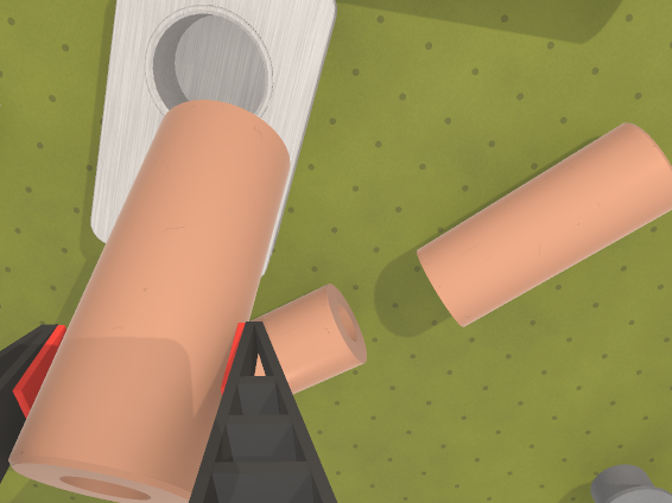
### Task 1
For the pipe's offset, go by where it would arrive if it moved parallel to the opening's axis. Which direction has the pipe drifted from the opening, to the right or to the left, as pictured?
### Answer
It has drifted to the right.

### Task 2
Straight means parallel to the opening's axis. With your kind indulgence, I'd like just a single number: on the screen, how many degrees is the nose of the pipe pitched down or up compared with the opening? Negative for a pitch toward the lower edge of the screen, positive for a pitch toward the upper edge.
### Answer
+33°

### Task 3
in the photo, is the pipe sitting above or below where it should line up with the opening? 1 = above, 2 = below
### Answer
2

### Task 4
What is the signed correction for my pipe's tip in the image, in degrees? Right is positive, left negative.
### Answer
-8°
